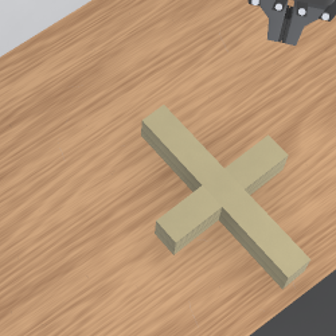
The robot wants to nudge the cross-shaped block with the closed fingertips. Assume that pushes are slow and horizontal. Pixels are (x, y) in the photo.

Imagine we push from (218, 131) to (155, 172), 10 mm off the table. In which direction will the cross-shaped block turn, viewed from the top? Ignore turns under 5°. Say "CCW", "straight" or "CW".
CCW
